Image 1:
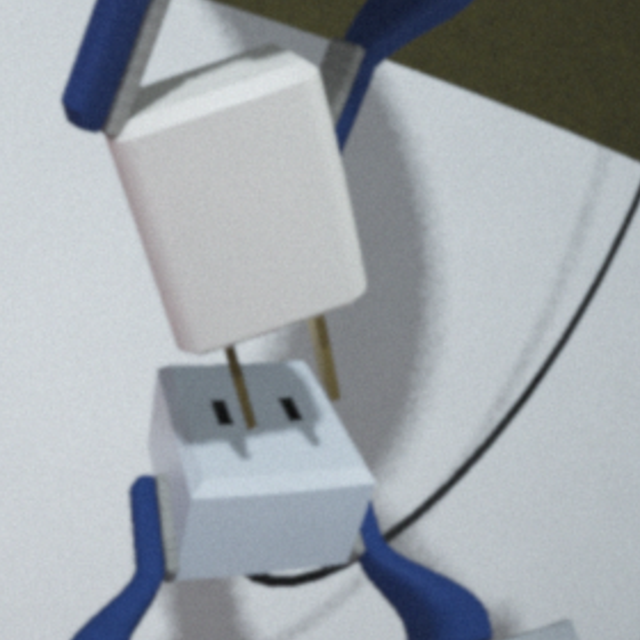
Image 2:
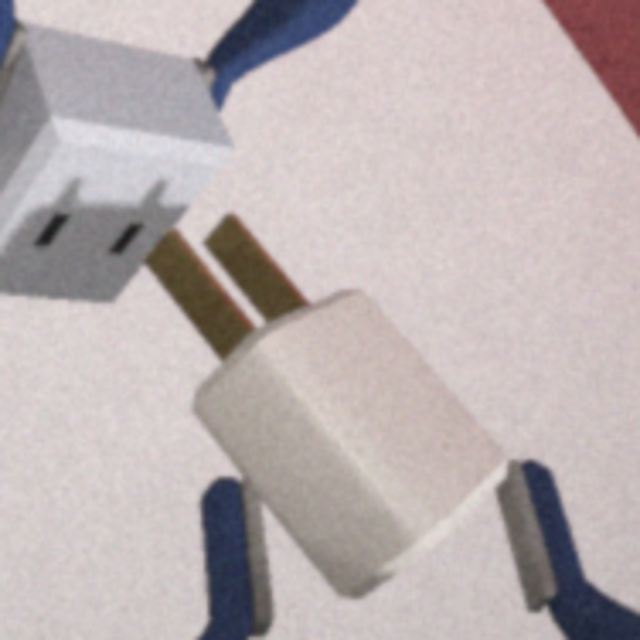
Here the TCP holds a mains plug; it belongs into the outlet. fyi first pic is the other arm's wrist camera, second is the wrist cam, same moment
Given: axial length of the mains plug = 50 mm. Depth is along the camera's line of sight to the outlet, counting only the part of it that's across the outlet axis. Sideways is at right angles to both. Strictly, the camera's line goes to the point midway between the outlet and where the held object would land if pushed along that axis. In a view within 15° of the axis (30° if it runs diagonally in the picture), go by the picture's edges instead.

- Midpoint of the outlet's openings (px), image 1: x=256, y=410
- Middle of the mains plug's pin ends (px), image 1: x=289, y=403
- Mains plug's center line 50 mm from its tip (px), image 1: x=201, y=82
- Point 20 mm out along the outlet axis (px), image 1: x=275, y=311
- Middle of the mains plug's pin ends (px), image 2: x=188, y=234
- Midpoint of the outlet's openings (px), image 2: x=89, y=234
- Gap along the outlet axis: 0.0136 m
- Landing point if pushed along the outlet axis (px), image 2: x=157, y=158
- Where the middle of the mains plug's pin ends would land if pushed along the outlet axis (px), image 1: x=273, y=473

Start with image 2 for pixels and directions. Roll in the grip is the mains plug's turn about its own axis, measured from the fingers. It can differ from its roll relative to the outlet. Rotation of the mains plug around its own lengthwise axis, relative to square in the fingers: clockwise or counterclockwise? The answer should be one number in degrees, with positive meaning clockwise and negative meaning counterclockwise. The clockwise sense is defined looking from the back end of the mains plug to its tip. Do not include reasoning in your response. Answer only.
+33

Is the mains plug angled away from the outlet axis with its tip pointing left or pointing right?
Left

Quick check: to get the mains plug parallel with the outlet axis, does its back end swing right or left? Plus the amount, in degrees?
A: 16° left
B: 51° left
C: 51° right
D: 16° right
A

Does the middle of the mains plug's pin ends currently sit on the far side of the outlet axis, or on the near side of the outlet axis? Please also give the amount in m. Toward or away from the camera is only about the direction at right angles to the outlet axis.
Near side, 0.0116 m

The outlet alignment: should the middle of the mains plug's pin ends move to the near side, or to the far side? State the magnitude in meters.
Far side, 0.0116 m

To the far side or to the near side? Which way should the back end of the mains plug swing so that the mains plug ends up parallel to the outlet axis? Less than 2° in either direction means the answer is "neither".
Near side

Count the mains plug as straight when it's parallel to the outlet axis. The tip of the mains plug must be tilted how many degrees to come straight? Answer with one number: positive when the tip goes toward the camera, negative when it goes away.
-15°

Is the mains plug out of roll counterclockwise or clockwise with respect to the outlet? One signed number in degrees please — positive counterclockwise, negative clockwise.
-3
